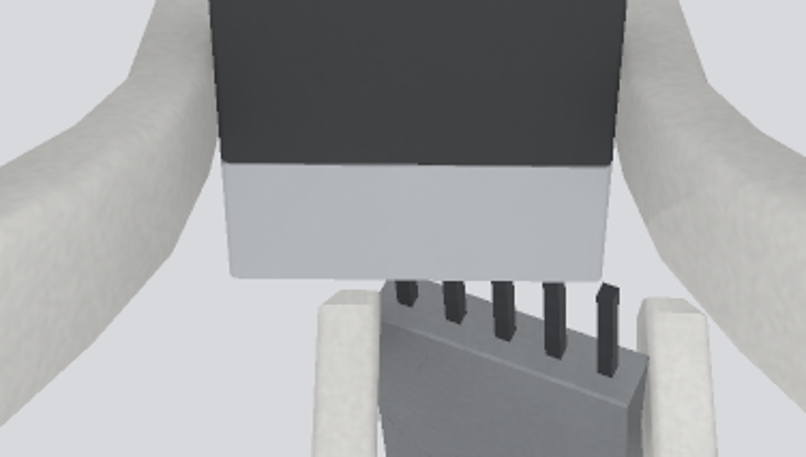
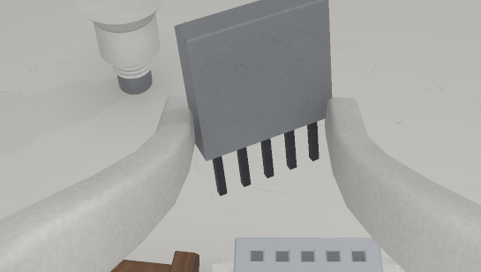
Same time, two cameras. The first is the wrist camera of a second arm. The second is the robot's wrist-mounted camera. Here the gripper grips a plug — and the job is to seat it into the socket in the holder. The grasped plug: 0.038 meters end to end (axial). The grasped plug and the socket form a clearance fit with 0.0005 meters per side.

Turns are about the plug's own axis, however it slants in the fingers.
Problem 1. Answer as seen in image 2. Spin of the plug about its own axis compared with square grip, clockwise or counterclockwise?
Counterclockwise
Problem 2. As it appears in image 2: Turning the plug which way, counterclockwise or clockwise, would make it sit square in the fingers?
Clockwise
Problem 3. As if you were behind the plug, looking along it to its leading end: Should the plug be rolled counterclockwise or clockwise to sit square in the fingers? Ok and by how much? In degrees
Clockwise, 25 degrees
